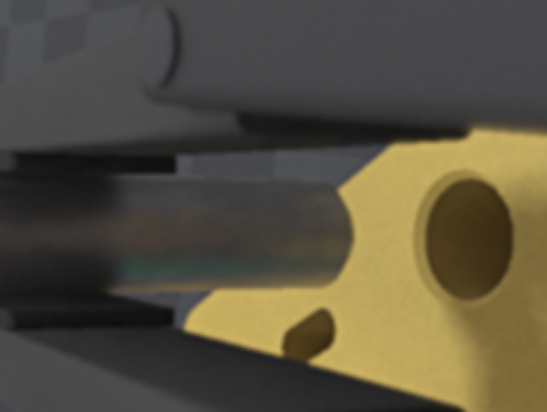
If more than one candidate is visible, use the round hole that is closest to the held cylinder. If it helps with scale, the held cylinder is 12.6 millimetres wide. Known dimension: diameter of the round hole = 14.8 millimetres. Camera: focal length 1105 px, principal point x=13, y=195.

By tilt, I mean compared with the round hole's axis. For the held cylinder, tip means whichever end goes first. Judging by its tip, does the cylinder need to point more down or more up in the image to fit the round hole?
down

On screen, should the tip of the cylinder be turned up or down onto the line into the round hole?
down

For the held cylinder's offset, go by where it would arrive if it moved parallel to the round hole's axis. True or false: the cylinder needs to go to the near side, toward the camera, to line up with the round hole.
True

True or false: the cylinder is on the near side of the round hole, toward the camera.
False

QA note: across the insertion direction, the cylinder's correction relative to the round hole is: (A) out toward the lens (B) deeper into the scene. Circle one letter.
A
